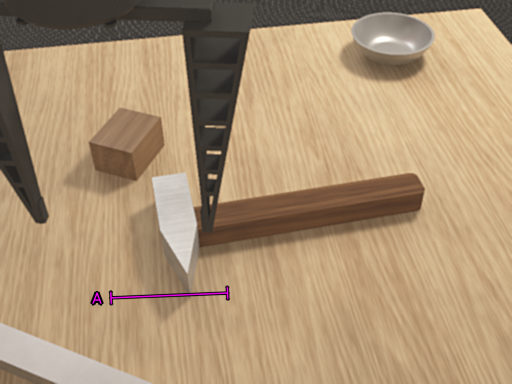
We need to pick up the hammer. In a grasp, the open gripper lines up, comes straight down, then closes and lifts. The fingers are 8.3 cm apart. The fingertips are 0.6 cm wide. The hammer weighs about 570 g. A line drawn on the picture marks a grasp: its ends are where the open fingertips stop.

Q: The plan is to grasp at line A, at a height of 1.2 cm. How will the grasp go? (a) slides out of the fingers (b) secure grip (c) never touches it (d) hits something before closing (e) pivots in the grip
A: c
